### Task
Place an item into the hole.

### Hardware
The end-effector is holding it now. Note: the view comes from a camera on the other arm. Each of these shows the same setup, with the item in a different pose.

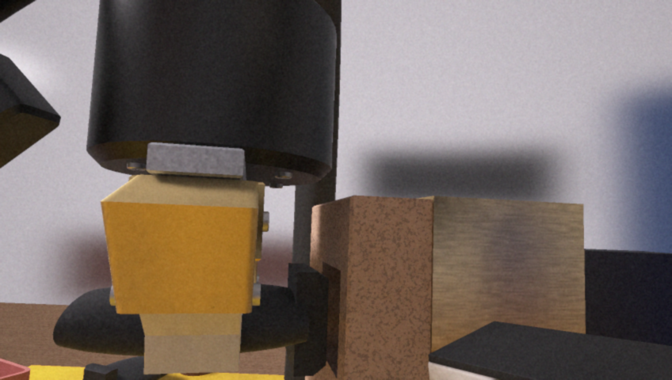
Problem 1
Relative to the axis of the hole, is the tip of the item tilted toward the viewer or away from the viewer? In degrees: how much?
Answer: 0°
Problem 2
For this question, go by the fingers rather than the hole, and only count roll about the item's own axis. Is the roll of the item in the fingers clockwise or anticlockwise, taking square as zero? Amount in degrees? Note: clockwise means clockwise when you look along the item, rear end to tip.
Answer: 0°
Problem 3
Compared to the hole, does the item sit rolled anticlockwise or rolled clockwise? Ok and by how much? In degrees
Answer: 0°
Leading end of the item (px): (320, 312)
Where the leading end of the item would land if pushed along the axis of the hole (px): (329, 312)

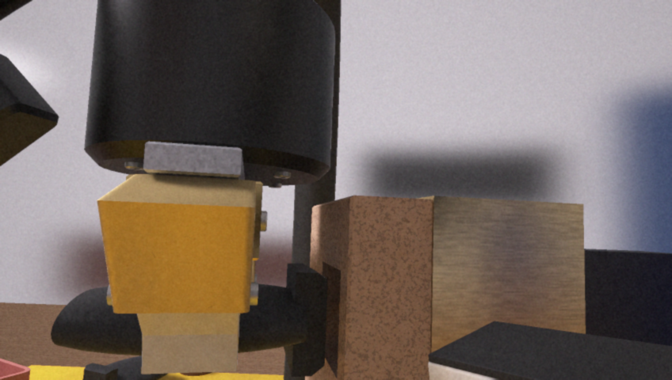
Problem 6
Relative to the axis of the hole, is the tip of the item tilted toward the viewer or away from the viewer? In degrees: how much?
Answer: 0°
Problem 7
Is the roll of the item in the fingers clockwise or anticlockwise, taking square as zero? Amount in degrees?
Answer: 0°
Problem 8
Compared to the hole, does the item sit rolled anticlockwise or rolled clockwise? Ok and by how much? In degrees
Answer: 0°
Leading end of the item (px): (319, 313)
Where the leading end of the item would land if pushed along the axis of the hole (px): (329, 313)
